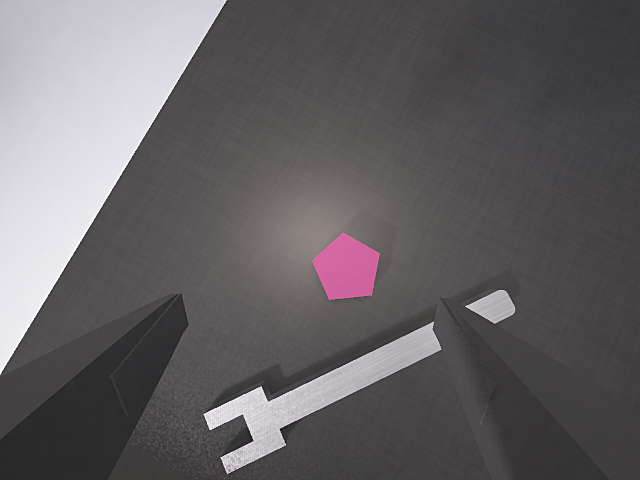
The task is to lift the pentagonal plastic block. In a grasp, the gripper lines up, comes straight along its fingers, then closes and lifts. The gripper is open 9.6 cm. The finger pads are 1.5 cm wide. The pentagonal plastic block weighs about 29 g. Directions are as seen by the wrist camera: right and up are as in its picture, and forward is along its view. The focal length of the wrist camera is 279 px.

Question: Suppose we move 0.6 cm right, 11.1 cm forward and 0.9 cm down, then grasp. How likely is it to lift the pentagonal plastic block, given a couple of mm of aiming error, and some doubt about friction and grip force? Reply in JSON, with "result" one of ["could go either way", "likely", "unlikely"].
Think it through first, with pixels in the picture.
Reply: Open fingertips: [260, 285] and [384, 287]
Their height above the table: 1.0 cm
Way in: clear.
The fingers overlap it by 1.1 cm from their tips.
Width at the pads: 3.8 cm
Once gripped, the pads press on it about 20° from head-on.
Weight: about 29 g
Center of mass: [346, 268]
The pads can hold that.
Answer: {"result": "likely"}

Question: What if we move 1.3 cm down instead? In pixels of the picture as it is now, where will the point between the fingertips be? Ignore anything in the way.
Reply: [309, 345]

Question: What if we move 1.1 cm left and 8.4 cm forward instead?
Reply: [297, 280]
